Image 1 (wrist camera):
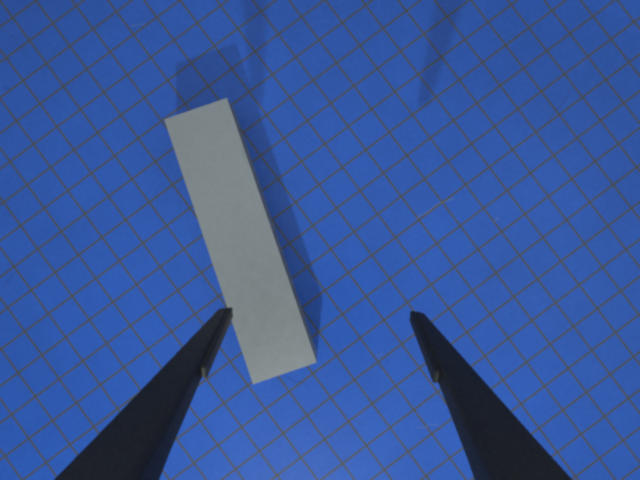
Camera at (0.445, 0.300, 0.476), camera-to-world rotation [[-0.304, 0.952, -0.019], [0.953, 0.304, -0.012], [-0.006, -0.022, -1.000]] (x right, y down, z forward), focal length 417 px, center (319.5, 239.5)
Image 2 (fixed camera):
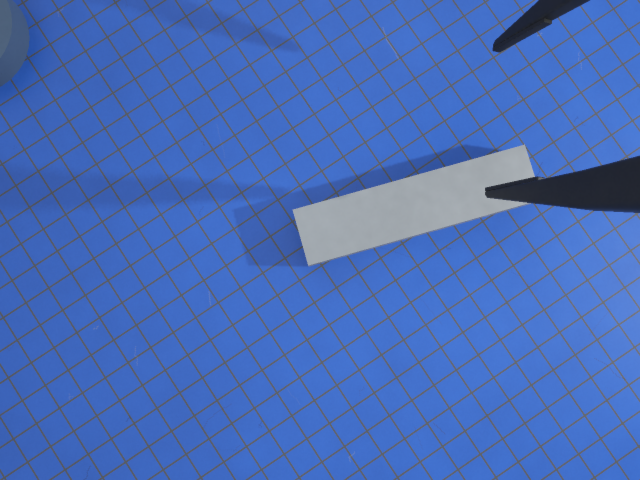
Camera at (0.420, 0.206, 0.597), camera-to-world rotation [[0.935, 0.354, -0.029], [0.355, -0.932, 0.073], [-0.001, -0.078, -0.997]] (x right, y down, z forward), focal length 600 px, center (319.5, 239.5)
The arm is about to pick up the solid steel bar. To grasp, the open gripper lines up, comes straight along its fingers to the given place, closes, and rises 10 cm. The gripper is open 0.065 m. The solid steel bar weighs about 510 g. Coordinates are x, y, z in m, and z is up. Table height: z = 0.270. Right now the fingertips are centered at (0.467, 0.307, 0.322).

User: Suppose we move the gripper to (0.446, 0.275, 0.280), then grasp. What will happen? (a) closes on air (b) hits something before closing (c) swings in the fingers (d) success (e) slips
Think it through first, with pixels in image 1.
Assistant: Open fingertips: (199, 234) and (338, 237)
Their height above the table: 0.010 m
Way in: clear.
The fingers overlap it by 0.008 m from their tips.
Width at the pads: 0.033 m
Once gripped, the pads press on it about 15° from head-on.
Weight: about 510 g
Center of mass: (243, 240)
The pads can hold that.
Answer: d

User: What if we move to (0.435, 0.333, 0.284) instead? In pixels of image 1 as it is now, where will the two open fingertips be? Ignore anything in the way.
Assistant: (325, 248) and (466, 251)

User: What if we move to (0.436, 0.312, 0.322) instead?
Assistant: (272, 234) and (448, 238)

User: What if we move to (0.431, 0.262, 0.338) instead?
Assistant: (125, 173) and (321, 177)

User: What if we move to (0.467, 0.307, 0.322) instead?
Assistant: (231, 311) and (407, 315)

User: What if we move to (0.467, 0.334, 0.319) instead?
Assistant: (303, 333) and (477, 336)

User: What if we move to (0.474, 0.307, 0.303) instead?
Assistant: (237, 320) and (395, 323)

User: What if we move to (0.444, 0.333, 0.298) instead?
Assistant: (319, 270) and (472, 273)
